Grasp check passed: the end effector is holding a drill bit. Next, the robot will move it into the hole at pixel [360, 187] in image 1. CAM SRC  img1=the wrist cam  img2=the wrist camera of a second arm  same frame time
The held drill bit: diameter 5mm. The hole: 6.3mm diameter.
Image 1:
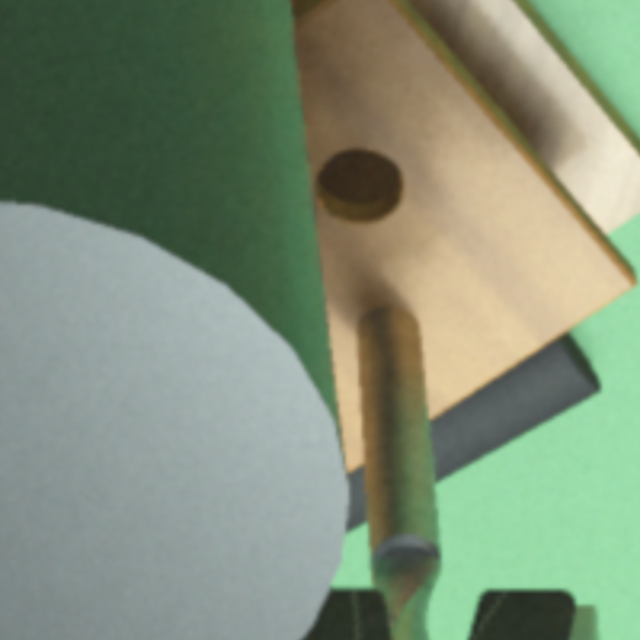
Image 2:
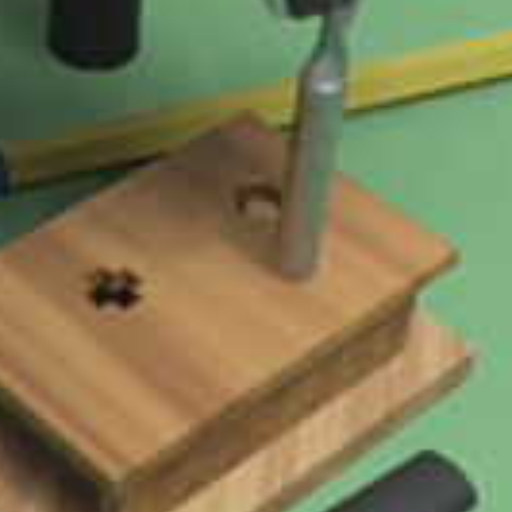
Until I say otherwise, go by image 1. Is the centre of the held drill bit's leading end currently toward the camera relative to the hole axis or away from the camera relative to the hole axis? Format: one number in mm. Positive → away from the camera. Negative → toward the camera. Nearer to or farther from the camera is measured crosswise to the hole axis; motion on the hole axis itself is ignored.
13

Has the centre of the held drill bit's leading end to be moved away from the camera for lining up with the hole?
No

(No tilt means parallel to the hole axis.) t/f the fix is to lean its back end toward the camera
true

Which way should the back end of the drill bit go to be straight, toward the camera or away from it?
Toward the camera, by 2.8°.

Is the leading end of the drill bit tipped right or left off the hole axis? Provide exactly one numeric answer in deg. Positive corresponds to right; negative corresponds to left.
1.0

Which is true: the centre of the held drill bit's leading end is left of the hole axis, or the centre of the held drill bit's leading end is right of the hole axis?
Right

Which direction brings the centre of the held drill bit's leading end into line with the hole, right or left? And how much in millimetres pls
Left, 1 mm
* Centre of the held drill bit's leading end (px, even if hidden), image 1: (388, 328)
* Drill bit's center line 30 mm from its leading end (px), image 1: (407, 578)
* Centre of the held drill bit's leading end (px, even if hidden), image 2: (294, 269)
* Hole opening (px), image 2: (259, 198)
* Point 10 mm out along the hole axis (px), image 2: (268, 131)
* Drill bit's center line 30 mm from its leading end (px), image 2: (326, 62)
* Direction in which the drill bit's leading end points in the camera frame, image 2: [0.02, 0.72, 0.70]
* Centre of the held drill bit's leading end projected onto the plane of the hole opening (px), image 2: (293, 271)
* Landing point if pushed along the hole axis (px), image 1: (388, 326)

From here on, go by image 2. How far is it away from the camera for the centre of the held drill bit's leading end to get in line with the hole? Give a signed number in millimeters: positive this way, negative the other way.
12

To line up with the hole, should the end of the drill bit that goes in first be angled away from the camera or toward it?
toward
